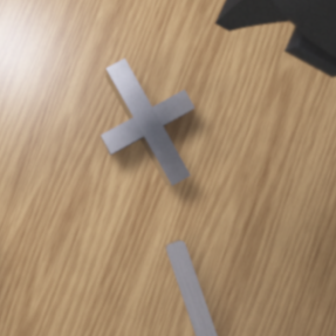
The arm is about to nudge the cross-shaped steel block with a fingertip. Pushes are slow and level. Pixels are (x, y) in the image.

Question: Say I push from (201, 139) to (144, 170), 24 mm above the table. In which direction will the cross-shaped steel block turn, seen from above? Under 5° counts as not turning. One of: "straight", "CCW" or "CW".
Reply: CW
